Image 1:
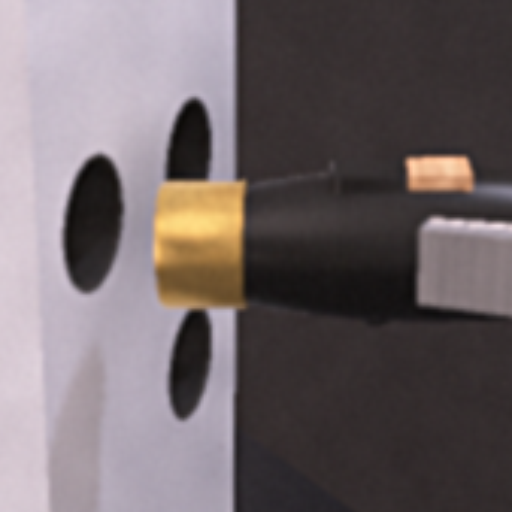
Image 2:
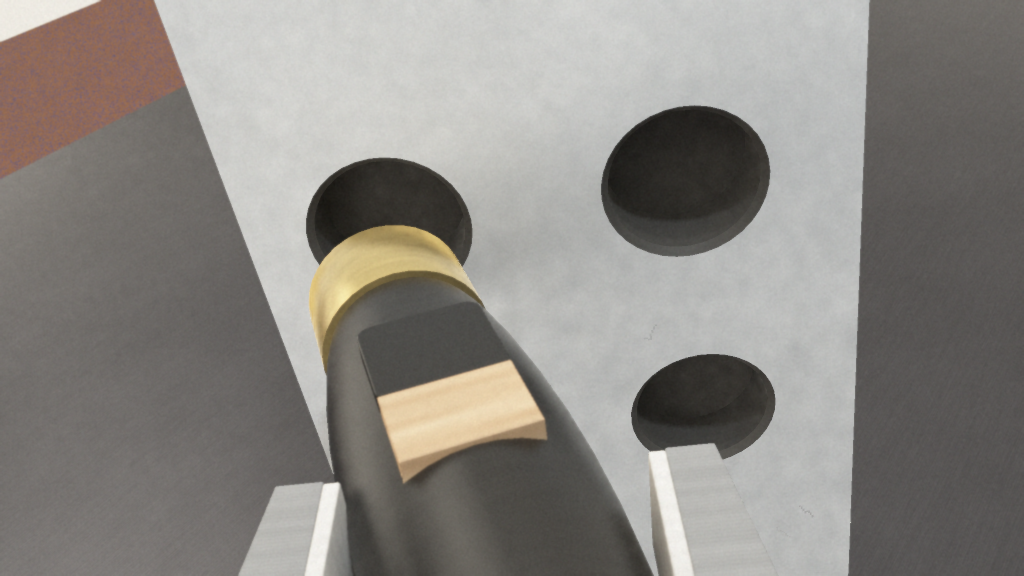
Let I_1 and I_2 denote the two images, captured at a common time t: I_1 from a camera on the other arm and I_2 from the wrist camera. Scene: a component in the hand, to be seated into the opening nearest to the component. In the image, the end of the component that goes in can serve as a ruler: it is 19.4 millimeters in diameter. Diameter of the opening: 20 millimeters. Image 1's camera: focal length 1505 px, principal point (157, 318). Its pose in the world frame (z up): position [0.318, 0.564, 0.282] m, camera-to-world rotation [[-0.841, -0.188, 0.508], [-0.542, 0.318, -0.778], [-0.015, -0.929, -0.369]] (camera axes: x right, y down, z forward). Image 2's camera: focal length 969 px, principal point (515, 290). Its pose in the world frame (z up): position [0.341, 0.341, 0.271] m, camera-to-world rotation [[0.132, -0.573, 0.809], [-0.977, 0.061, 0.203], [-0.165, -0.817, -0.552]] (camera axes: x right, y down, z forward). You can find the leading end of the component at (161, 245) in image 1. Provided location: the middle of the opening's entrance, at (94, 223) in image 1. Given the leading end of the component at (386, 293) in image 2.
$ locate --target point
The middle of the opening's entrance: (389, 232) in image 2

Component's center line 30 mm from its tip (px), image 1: (359, 244)
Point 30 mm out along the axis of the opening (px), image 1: (277, 246)
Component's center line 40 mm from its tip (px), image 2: (473, 503)
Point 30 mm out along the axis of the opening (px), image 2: (367, 374)
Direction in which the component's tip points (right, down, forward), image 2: [-0.30, -0.47, 0.83]
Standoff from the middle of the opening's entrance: 0.0114 m
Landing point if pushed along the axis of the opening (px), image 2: (393, 245)
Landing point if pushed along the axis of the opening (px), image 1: (94, 236)

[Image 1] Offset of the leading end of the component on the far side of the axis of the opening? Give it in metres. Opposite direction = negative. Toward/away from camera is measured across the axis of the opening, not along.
0.0008

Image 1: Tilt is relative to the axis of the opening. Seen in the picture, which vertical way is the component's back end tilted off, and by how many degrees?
Up, 7°

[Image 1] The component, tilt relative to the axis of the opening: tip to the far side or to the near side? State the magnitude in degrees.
Near side, 15°

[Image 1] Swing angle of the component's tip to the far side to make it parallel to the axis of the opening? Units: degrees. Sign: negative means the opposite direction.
15

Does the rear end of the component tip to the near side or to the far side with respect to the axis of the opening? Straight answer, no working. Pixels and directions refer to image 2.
Near side

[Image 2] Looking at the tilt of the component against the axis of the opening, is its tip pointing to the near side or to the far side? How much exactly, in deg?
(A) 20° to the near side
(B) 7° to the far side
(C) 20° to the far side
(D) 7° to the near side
B
